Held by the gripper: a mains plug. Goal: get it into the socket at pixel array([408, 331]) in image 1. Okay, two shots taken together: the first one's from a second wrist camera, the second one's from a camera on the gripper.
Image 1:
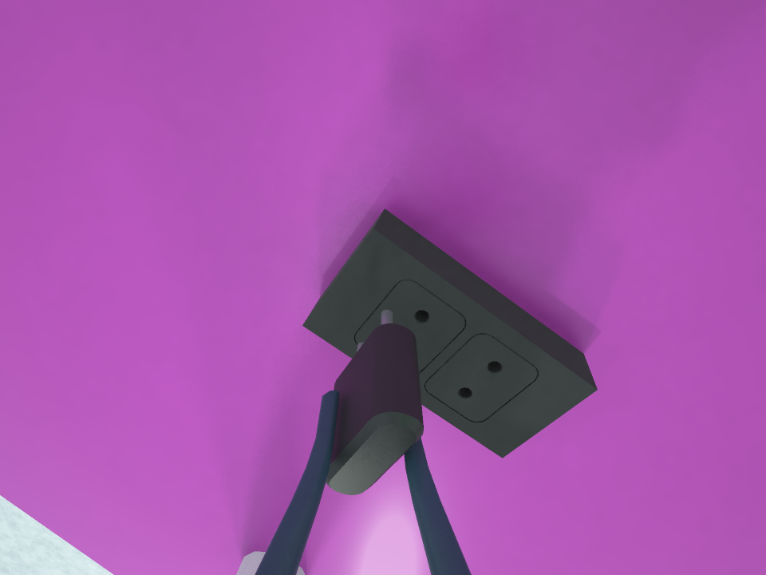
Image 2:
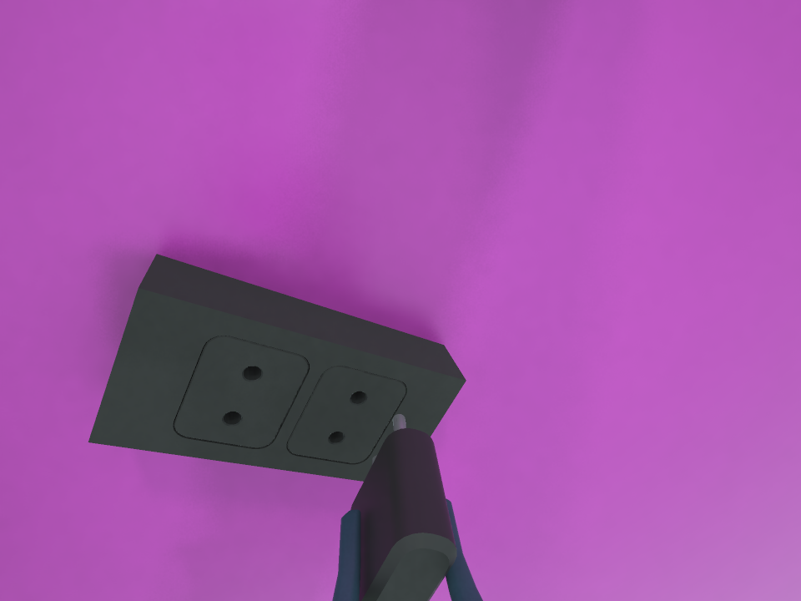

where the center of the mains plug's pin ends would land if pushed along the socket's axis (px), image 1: [379, 317]
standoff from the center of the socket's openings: 9.4 mm
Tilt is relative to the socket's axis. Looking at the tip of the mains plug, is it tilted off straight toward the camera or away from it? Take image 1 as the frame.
Toward
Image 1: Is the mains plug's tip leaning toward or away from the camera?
It's leaning toward the camera.
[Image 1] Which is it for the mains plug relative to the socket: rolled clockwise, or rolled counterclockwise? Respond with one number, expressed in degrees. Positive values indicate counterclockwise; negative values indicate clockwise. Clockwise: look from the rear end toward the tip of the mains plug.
4
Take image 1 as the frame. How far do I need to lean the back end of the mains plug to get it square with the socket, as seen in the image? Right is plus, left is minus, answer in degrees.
-11°
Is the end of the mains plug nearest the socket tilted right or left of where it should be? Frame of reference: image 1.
left
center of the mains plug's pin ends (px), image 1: [374, 329]
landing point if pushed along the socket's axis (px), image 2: [382, 420]
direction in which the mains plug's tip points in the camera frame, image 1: [0.00, -0.56, 0.83]
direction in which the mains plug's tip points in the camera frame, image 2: [-0.08, -0.38, 0.92]
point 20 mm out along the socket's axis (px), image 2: [357, 461]
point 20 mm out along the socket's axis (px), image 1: [401, 361]
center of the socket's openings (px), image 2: [347, 418]
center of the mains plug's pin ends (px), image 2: [388, 438]
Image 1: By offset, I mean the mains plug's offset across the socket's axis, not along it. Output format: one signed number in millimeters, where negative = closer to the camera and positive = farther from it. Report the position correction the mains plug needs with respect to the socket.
2.8
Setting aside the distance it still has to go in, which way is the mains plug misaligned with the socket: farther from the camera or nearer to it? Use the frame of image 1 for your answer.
Nearer
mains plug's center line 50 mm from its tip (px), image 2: [398, 573]
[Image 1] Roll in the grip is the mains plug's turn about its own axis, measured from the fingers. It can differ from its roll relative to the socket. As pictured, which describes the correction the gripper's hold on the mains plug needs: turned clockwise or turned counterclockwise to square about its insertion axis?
It needs to be turned counterclockwise.
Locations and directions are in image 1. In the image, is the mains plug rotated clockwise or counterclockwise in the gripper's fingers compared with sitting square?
clockwise
